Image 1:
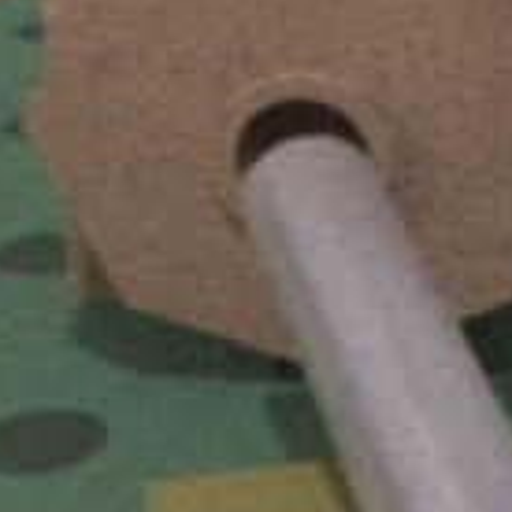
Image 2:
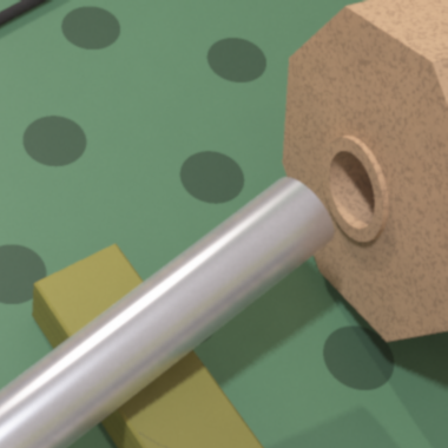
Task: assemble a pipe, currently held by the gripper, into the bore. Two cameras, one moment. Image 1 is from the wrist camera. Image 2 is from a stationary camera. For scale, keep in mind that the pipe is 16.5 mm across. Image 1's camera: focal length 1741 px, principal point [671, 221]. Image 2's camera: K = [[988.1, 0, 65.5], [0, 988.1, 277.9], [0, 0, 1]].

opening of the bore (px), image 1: [302, 160]
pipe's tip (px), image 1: [308, 195]
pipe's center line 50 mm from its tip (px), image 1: [431, 455]
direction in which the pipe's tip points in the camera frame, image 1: [-0.40, -0.52, 0.75]
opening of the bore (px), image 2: [351, 189]
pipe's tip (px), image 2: [304, 210]
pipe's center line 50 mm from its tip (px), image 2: [115, 355]
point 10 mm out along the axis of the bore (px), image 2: [309, 202]
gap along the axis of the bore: 11.9 mm
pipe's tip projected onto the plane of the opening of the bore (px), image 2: [355, 195]
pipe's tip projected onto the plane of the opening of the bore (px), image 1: [315, 159]
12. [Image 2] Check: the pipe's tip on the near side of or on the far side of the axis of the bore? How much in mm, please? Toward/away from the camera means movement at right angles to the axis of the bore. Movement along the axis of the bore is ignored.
near side, 0.9 mm
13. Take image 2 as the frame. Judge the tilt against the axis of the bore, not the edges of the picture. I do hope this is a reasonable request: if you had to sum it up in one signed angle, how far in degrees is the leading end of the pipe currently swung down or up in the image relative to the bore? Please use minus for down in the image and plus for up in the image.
+20°
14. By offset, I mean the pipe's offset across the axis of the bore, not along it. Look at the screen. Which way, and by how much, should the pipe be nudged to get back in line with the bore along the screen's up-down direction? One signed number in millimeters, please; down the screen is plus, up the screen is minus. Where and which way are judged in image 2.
-1.4 mm
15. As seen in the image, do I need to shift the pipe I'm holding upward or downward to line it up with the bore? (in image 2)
upward
